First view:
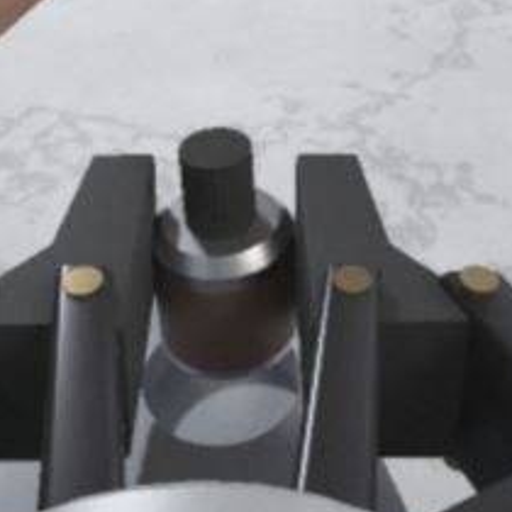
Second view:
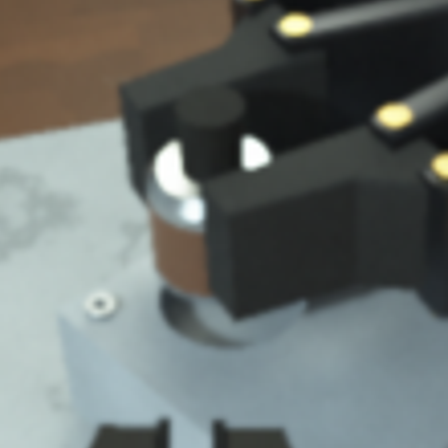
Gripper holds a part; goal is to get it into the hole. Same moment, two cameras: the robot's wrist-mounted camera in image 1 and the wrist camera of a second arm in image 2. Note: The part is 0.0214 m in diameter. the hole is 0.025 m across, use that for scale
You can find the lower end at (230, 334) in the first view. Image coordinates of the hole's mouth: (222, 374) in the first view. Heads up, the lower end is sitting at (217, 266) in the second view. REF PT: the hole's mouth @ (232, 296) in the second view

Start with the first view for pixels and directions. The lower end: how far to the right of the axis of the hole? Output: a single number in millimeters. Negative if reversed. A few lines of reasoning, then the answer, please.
Lower end at (230, 334), hole at (222, 374)
Gap along the axis ≈ 6.5 mm
Pushed straight in, it lands at (231, 366)
Its miss has a component of 10.0 px to the right
Scale that way ≈ 6.37 px/mm
Offset = 10.0 / 6.37 = 1.6 mm
=> 1.6
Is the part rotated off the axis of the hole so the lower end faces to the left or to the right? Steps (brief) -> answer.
Lower end at (230, 334)
30 mm back along its center line: (216, 170)
If it were straight, that would be at (224, 170)
The difference has a component of 7.7 px to the left
At about 6.96 px/mm, that's 7.7 / 6.96 = 1.1 mm
Its tail end leans asin(1.1 / 30) = 2° that way, so its lower end points to the right
=> right
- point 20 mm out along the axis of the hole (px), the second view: (226, 206)
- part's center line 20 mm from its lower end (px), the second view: (213, 175)
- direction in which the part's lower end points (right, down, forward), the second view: [0.04, 0.84, 0.54]
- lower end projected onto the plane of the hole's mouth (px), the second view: (219, 294)
